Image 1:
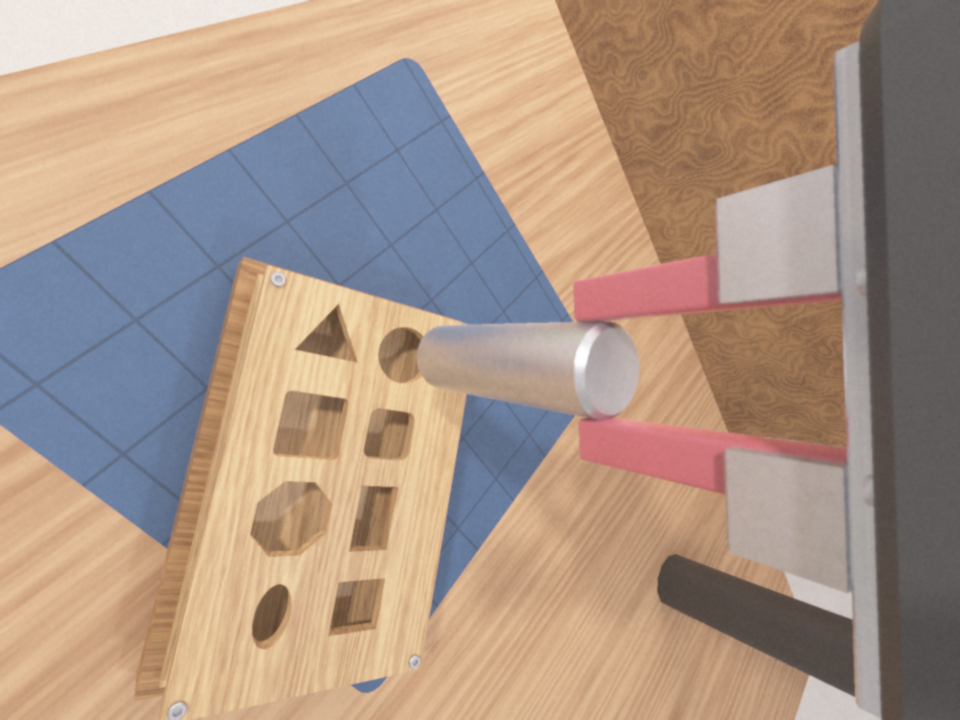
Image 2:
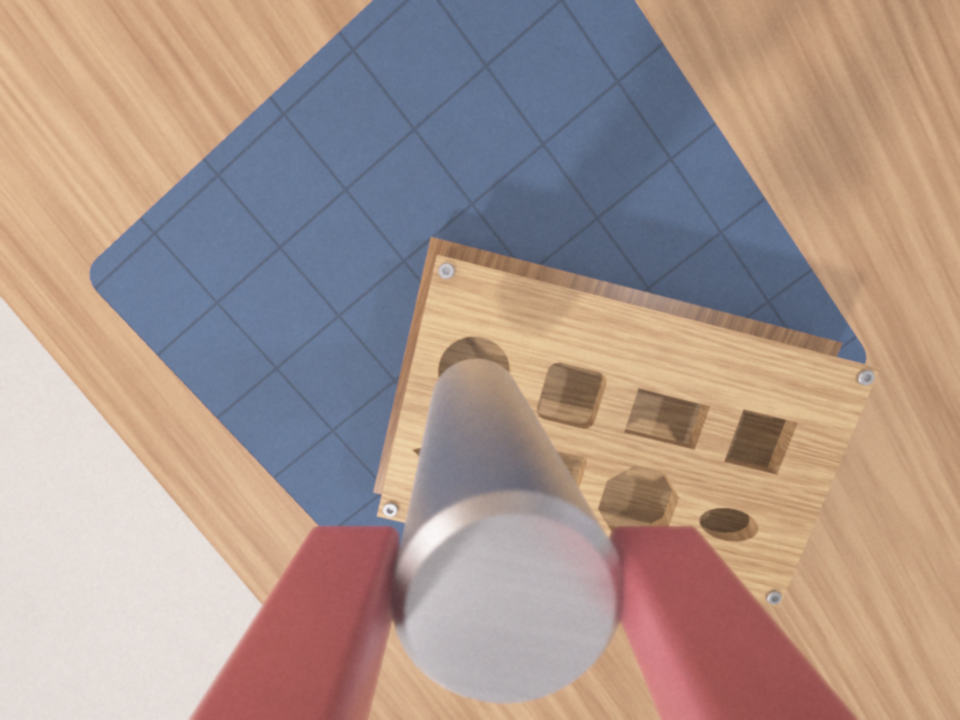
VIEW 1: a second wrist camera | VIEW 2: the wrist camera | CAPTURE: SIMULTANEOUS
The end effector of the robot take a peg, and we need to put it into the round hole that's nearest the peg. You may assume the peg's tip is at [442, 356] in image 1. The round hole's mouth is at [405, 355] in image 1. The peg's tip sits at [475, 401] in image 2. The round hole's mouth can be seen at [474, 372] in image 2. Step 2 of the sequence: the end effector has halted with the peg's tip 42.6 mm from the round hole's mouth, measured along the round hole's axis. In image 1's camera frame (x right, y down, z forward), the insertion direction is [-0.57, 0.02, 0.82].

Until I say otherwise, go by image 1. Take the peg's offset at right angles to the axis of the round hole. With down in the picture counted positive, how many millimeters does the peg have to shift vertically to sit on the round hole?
-1.0 mm
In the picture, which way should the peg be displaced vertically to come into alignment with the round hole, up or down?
Up
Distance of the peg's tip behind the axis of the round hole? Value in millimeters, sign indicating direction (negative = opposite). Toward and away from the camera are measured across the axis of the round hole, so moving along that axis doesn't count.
-0.4
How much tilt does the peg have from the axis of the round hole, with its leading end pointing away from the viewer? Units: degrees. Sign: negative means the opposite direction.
-1.3
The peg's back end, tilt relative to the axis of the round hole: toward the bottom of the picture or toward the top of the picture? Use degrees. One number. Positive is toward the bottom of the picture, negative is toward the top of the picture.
2.9
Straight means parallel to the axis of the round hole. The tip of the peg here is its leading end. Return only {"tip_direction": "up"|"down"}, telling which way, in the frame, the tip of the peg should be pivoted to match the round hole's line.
{"tip_direction": "down"}
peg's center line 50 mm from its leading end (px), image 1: [510, 362]
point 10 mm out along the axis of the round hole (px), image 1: [413, 355]
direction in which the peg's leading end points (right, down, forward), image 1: [-0.59, -0.03, 0.81]
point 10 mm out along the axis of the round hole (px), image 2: [473, 377]
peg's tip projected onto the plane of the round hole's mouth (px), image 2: [476, 373]
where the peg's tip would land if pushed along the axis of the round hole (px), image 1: [404, 357]
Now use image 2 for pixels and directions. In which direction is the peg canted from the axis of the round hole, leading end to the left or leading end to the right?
left
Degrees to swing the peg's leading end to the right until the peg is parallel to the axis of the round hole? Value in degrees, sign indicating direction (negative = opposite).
3.0
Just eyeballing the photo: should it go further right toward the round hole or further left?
It should go further left.
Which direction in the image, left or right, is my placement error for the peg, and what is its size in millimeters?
Right, 1.0 mm
